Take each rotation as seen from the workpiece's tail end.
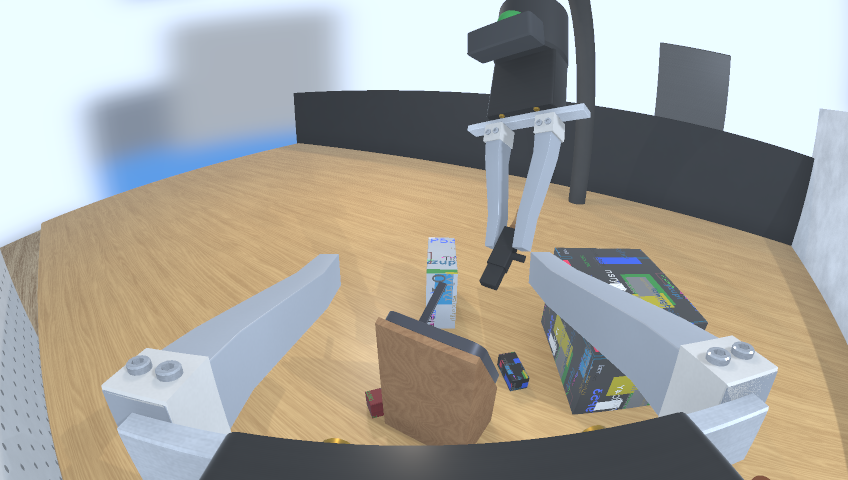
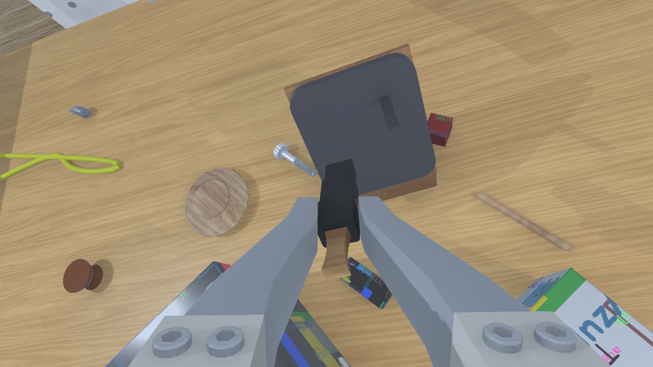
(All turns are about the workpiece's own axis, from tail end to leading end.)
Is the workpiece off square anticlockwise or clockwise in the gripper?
Anticlockwise
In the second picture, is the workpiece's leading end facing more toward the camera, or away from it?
Away
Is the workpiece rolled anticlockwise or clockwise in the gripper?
Anticlockwise
